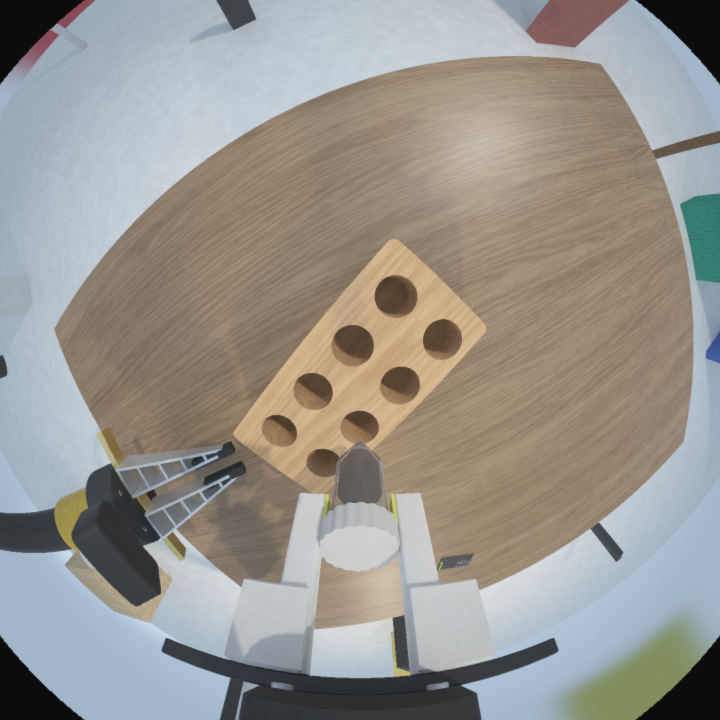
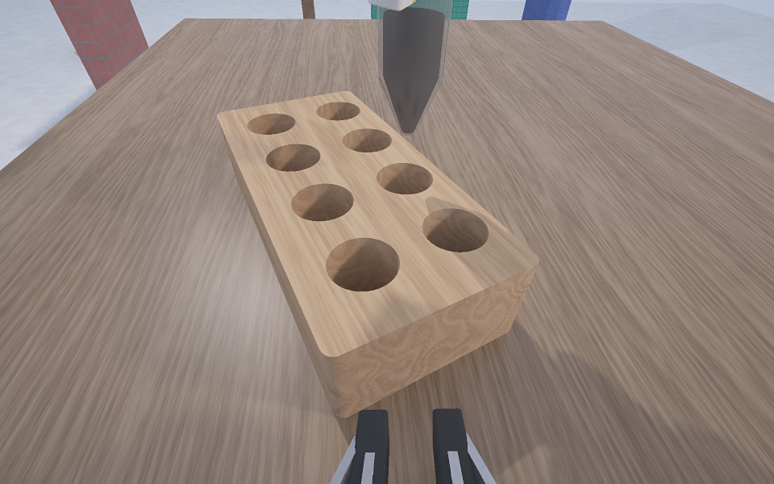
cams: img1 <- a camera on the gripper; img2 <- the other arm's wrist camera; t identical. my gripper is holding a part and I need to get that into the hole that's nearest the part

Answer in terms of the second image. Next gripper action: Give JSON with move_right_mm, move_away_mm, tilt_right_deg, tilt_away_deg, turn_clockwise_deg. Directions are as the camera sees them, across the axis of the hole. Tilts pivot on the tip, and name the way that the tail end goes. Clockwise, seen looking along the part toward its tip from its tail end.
{"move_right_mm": -0.2, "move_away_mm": 0.1, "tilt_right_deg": 0, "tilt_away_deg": 0, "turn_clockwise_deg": 0}
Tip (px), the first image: (359, 445)
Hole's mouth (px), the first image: (359, 427)
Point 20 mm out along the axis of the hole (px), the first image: (359, 444)
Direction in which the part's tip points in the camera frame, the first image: [0.00, -0.25, 0.97]
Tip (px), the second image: (407, 132)
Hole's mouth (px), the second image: (404, 177)
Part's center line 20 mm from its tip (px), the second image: (410, 81)
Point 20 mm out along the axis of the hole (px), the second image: (407, 135)
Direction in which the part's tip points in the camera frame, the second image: [-0.03, 0.73, 0.68]
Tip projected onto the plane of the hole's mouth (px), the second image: (405, 177)
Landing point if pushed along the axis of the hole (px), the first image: (359, 428)

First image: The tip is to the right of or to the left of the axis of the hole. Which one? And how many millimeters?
0.0 mm
